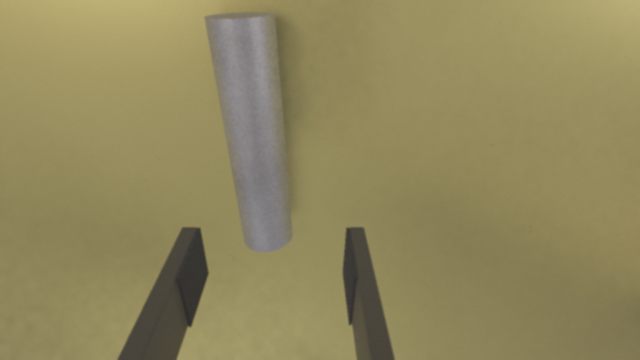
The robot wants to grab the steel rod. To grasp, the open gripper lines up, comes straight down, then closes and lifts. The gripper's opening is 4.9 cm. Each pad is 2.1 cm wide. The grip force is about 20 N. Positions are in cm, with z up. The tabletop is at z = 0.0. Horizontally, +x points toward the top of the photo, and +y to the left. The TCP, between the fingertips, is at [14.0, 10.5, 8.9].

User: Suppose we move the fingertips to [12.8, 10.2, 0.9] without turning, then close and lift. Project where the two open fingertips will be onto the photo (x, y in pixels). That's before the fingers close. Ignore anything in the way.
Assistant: [248, 170] and [335, 171]

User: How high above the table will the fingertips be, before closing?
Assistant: 0.9 cm

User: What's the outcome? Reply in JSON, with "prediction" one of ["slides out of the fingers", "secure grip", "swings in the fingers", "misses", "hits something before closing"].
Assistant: {"prediction": "hits something before closing"}

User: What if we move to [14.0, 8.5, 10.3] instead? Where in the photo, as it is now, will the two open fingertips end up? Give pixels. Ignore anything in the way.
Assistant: [257, 281] and [410, 280]

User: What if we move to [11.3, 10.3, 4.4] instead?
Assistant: [240, 231] and [338, 231]

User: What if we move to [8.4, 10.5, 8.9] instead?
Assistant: [226, 348] and [339, 346]

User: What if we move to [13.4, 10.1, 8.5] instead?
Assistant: [222, 257] and [354, 257]
